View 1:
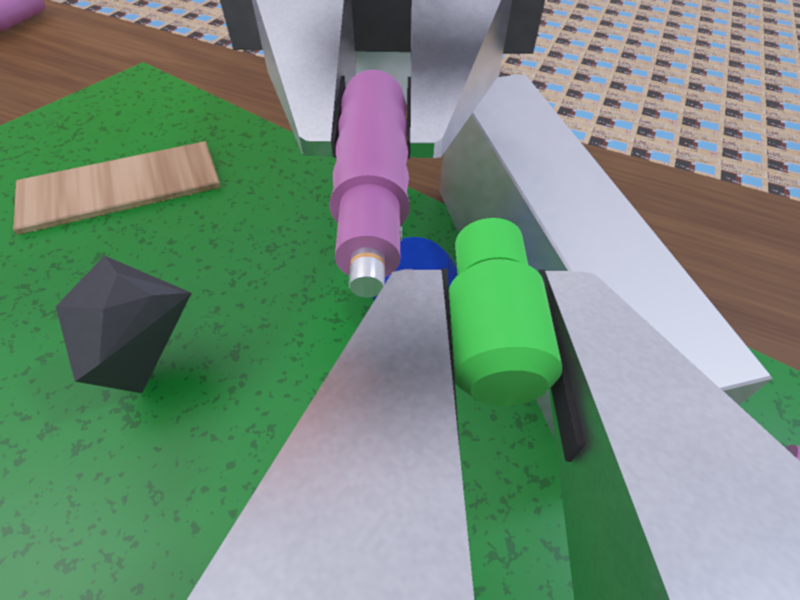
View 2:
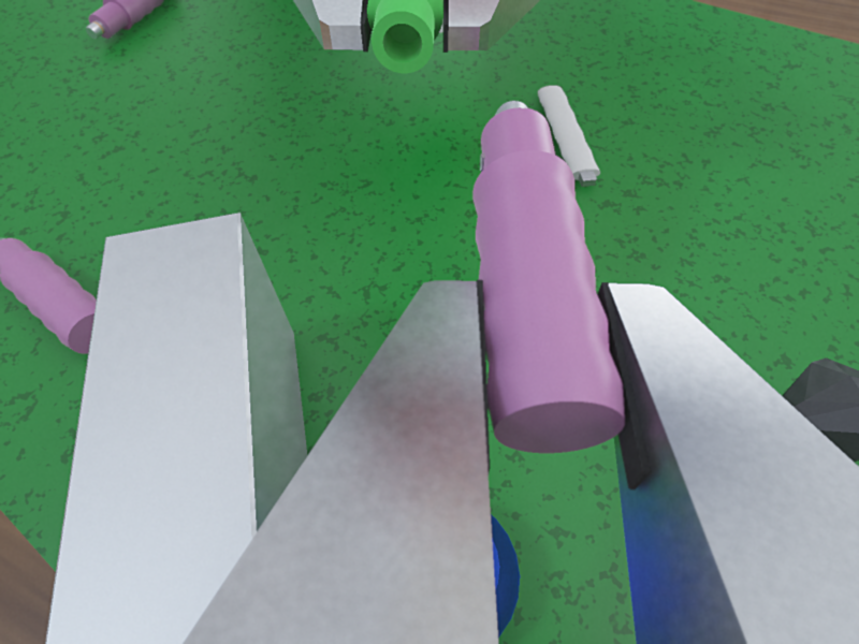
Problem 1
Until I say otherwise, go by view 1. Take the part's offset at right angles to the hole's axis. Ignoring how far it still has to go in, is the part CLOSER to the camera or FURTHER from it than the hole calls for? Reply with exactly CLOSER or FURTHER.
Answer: FURTHER
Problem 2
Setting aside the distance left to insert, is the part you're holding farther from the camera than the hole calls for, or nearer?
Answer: Farther
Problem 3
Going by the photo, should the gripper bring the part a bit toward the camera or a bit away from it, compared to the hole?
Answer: A bit toward the camera, 10.7 mm.
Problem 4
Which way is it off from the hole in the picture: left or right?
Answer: Left
